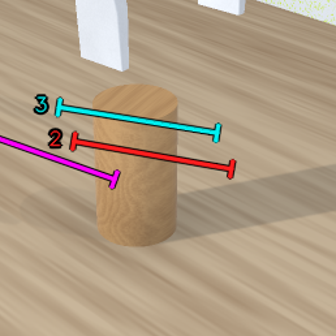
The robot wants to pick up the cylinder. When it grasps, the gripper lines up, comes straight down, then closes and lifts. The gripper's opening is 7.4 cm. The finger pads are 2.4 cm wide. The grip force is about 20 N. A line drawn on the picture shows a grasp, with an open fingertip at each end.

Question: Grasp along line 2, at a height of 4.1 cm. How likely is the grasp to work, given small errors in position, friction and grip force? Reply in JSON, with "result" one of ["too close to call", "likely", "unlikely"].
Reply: {"result": "likely"}
